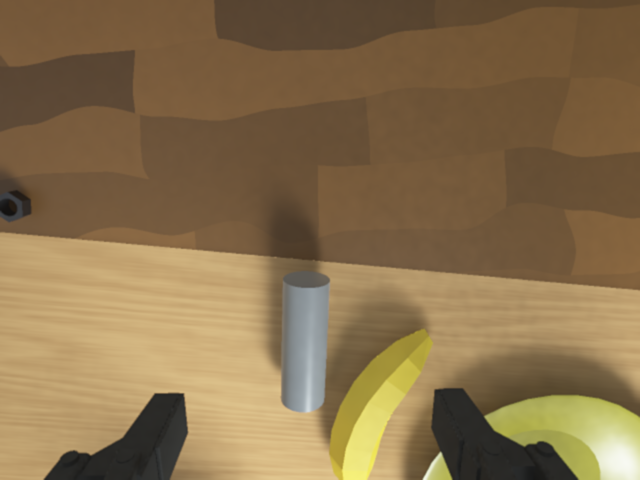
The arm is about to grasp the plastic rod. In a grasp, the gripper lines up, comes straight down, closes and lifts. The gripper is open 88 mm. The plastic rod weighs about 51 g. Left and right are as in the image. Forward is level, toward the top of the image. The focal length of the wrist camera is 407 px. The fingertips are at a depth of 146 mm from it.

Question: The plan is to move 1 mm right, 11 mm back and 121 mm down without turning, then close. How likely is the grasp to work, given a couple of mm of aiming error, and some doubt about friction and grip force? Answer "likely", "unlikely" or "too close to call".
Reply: likely

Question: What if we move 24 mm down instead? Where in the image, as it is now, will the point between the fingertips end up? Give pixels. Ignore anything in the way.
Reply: (310, 371)

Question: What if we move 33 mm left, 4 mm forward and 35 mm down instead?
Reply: (235, 349)
